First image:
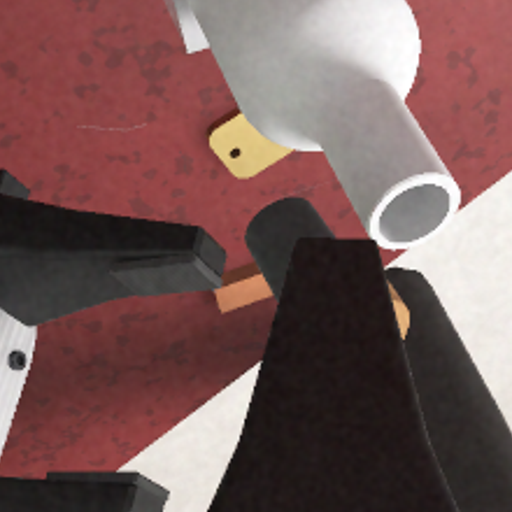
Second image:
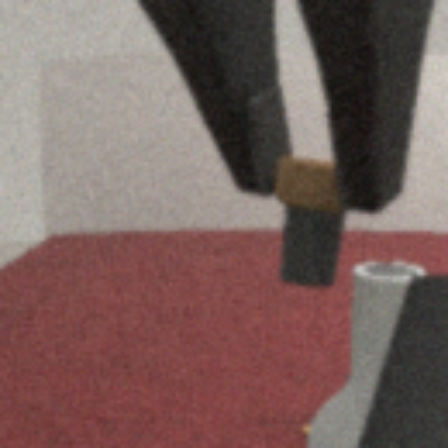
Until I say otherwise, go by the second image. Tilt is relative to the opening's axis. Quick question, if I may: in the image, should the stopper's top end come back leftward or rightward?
It should come back 6° leftward.

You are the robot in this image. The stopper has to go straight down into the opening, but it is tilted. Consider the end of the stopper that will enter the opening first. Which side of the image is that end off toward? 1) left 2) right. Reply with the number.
1

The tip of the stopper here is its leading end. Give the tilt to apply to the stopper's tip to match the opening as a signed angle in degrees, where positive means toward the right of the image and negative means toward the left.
+6°

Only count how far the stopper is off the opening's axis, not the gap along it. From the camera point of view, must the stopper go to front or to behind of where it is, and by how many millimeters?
To behind, 16 mm

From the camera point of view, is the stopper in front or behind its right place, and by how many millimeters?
In front, 16 mm

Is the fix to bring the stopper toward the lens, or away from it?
Away from the lens, 16 mm.

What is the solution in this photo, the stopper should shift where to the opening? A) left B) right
B

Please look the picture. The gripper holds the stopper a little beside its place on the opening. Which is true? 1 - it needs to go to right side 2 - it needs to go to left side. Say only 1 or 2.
1

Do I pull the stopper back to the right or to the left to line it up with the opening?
right

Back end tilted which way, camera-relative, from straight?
Away from the camera.

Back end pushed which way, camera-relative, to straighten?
Toward the camera.
